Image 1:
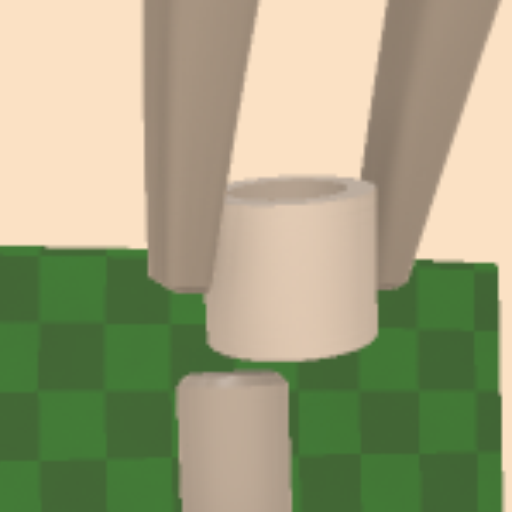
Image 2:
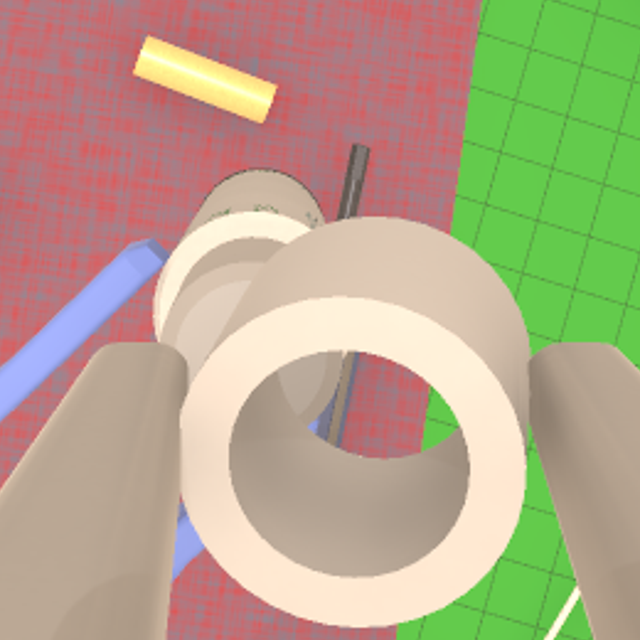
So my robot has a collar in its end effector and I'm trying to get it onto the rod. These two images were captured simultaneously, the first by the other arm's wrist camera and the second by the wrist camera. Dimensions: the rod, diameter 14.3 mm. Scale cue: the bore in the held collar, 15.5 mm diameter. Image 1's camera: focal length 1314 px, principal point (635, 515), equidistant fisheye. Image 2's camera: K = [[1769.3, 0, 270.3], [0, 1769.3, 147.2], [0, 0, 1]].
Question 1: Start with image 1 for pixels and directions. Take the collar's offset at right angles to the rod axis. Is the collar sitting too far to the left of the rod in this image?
No

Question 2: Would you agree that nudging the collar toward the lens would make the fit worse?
No

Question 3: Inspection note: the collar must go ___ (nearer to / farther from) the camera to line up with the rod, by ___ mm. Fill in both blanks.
Nearer to, 5.3 mm

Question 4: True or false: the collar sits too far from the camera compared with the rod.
True

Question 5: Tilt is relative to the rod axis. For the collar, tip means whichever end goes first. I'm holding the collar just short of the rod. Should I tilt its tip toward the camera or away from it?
Toward the camera.

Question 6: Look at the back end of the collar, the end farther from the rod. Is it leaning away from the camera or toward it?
Toward it

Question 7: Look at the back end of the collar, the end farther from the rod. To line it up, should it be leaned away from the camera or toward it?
Away

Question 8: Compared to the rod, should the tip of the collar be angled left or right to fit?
Left.

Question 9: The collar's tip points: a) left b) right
b

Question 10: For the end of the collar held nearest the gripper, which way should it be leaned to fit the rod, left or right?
right
